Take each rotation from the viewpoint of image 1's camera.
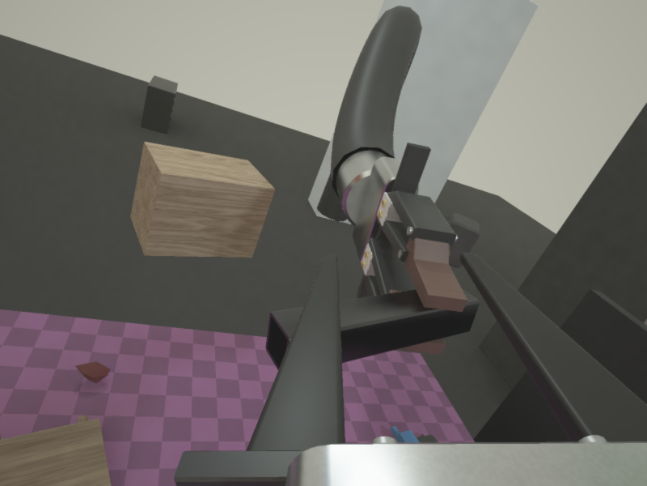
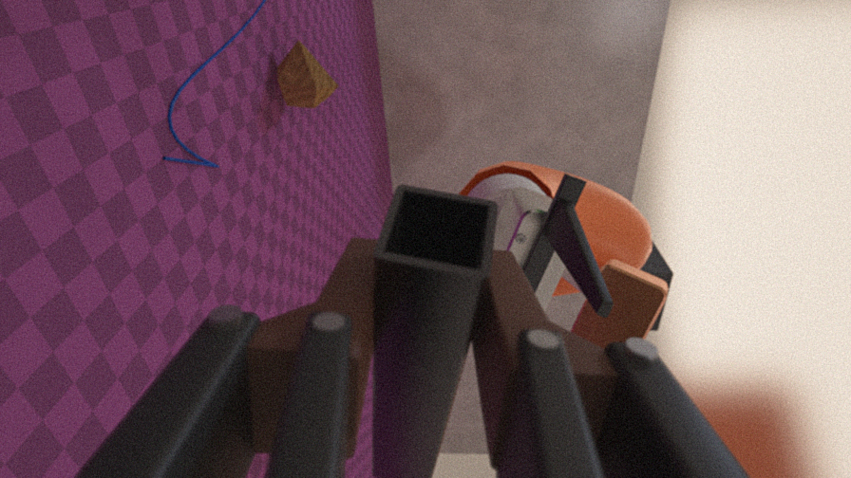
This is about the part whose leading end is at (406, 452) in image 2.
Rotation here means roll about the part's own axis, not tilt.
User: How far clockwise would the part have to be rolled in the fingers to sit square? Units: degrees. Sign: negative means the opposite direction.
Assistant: 8
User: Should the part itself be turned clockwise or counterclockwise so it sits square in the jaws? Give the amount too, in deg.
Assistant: Clockwise, 8°
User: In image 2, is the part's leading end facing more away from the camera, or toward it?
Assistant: Away
